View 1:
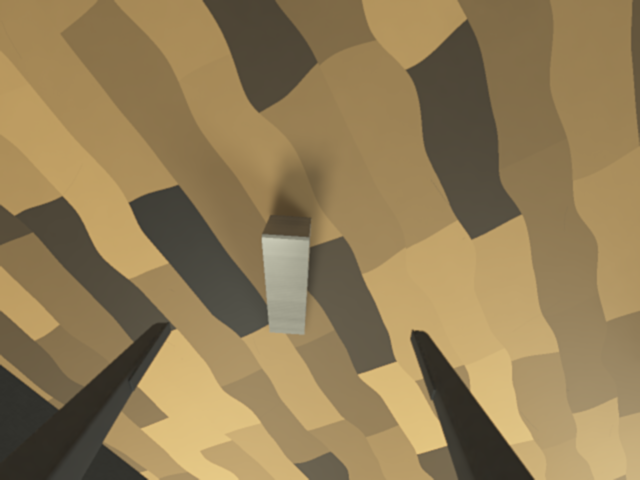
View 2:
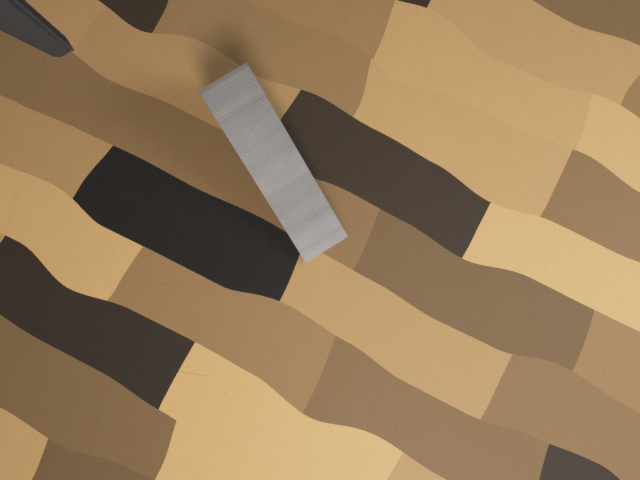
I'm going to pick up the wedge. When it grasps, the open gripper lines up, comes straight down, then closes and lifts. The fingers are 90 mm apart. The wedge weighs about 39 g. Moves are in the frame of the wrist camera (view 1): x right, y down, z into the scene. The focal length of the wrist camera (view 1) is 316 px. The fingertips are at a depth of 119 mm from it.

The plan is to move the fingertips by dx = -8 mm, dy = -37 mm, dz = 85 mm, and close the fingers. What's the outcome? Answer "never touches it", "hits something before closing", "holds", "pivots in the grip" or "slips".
holds
